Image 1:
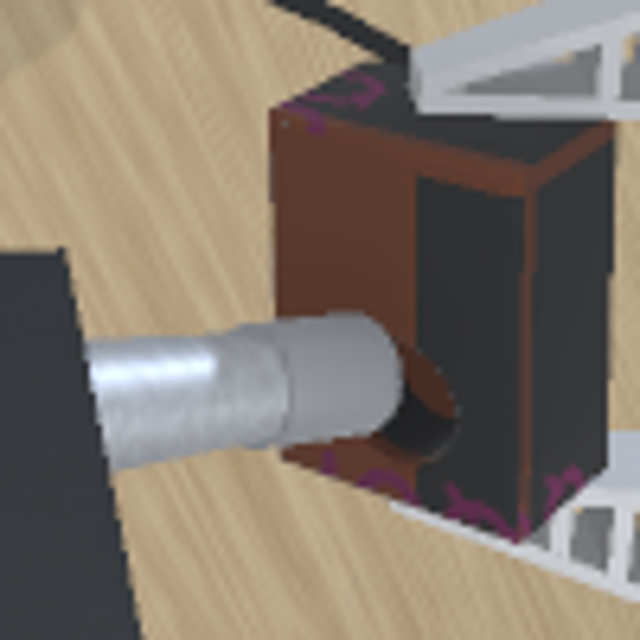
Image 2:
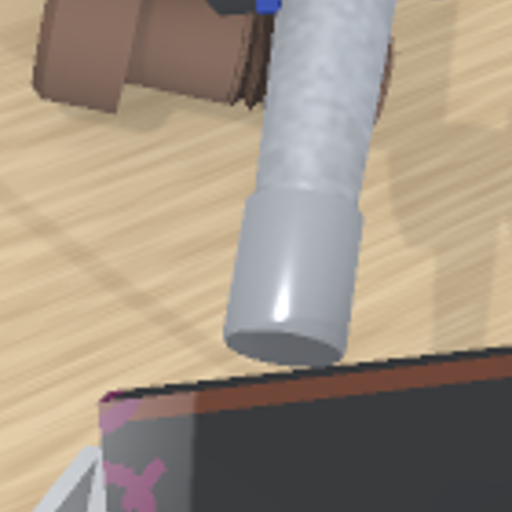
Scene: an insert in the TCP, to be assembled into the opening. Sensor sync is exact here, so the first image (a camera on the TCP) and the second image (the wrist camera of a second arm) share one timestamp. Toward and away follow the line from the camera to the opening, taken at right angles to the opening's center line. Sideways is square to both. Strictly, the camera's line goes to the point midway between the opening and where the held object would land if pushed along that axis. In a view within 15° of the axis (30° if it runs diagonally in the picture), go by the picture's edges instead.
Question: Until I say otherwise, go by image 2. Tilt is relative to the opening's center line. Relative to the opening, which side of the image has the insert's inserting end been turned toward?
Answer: Left
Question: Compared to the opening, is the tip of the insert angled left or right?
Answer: Left.
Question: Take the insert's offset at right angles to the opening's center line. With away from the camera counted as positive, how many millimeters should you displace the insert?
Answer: -1.8 mm
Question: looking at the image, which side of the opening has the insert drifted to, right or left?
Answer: right
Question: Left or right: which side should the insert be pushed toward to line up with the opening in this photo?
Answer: left
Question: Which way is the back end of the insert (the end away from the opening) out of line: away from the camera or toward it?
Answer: Away from the camera
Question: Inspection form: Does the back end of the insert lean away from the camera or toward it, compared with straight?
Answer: The back end leans 13° away from the camera.
